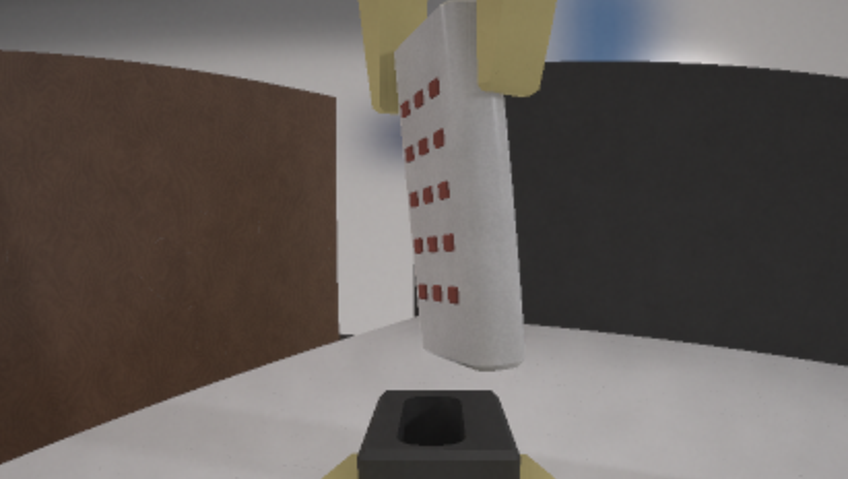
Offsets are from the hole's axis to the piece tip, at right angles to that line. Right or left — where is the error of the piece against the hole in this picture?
Right
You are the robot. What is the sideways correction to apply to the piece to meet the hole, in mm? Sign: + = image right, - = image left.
-9.2 mm
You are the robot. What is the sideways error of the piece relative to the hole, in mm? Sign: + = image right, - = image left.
+9.2 mm
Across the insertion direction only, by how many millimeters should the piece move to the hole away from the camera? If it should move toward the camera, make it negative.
-11.8 mm
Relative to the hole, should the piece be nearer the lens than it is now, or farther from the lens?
Nearer
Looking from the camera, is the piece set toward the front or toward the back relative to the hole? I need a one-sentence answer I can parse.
It is set toward the back.
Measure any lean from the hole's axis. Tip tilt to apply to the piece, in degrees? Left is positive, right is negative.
+6°
